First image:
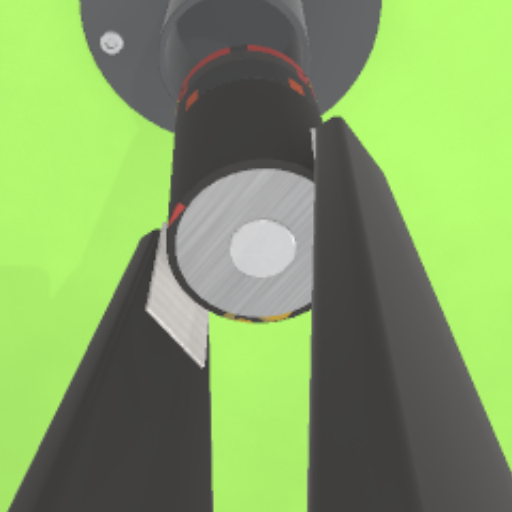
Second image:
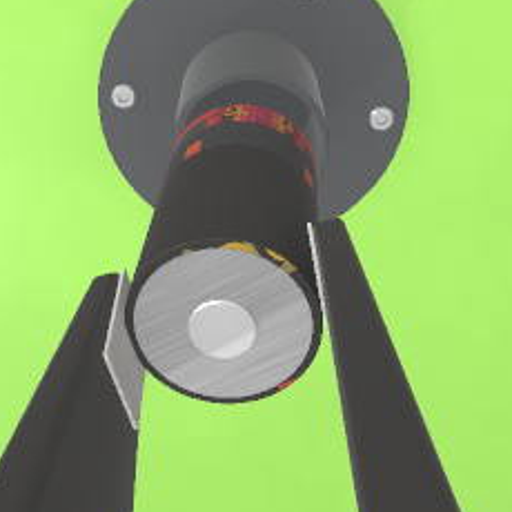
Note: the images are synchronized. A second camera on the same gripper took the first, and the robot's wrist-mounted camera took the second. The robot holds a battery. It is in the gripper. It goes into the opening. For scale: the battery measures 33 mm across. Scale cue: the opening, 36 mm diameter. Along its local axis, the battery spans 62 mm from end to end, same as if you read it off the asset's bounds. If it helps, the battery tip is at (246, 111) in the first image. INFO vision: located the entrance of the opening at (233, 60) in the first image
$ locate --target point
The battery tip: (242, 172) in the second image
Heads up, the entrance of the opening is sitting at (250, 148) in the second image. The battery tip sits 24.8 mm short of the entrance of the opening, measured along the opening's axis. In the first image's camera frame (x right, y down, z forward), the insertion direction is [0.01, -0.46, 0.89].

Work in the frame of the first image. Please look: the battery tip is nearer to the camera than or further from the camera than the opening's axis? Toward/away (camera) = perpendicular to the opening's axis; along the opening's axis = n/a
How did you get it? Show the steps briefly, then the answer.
The first image: tip at (246, 111), opening at (233, 60)
The second image: tip at (242, 172), opening at (250, 148)
Let g be the gap along the axis, d the offset away from the first image's camera, and s the offset to the right in the first image
s ≈ 3.5 mm
In the first image it looks 11.8 mm out along the axis: 0.35 g + 0.94 d - 0.02 s = 11.8
In the second image it looks 5.4 mm out along the axis: 0.38 g - 0.85 d - 0.37 s = 5.4
Solving: g = 25.0 mm, d = 3.3 mm
Answer: further
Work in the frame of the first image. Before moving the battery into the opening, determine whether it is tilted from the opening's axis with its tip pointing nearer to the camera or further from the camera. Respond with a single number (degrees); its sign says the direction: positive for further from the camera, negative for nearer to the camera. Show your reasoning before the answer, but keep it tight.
Tip at (246, 111)
50 mm back along its center line: (258, 214)
If it were straight, that would be at (245, 221)
The difference has a component of 7.0 px nearer to the camera
At about 4.65 px/mm, that's 7.0 / 4.65 = 1.5 mm
Its rear end leans asin(1.5 / 50) = 2° that way, so its tip points further from the camera
Answer: 2
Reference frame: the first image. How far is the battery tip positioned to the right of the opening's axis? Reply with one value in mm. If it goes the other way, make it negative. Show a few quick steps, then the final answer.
Tip at (246, 111), opening at (233, 60)
Gap along the axis ≈ 24.8 mm
Pushed straight in, it lands at (246, 72)
Its miss has a component of 13.3 px to the right
Scale that way ≈ 3.81 px/mm
Offset = 13.3 / 3.81 = 3.5 mm
Answer: 3.5
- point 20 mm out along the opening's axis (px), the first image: (232, 89)
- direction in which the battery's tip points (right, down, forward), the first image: [-0.04, -0.43, 0.90]
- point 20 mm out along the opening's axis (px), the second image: (251, 181)
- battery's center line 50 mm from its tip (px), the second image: (227, 291)
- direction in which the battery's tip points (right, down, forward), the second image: [0.09, -0.47, 0.88]
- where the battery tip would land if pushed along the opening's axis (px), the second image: (242, 132)
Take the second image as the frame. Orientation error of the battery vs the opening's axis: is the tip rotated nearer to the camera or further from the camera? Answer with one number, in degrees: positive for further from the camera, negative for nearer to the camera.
-1
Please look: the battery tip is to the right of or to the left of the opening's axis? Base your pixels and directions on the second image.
left
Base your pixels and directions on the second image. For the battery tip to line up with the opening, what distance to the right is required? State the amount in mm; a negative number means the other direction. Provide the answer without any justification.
1.9
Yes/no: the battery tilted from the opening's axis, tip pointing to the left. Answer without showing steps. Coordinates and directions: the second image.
no
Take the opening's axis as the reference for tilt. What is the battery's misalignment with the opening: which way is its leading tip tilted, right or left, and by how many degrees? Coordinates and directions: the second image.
Right, 3 degrees
